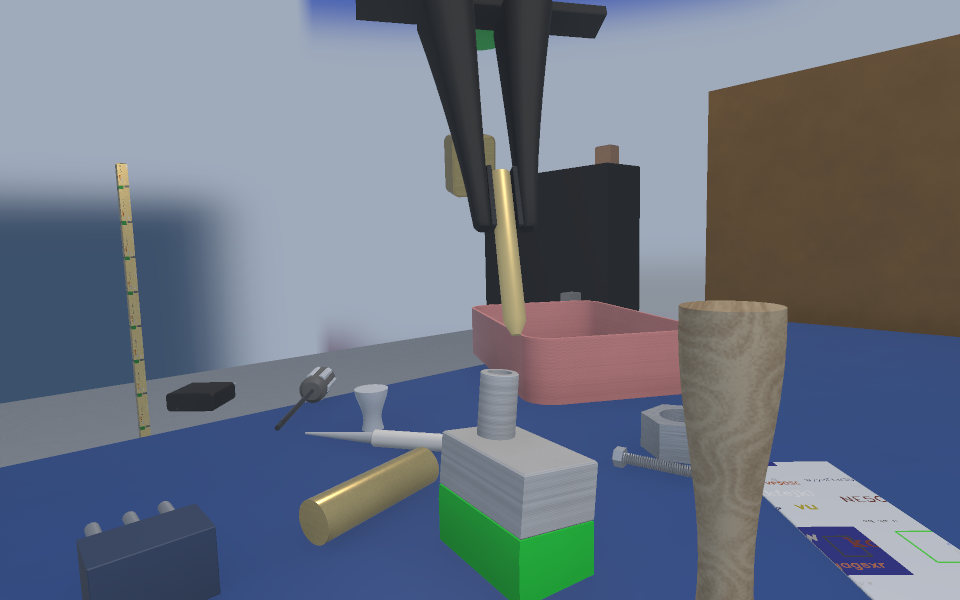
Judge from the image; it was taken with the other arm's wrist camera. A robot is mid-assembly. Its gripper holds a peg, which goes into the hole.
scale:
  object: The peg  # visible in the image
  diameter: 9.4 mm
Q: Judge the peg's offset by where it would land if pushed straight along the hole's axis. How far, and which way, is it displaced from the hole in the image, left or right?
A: 5.7 mm right
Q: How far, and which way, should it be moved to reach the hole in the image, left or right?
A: 5.7 mm left
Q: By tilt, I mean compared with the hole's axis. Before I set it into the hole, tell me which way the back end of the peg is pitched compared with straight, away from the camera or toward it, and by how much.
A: Away from the camera by 20°
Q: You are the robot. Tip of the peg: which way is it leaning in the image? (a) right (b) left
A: a
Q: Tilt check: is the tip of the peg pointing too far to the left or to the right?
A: right
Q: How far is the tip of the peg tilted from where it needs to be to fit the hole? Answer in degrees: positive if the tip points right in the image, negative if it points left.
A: +9°
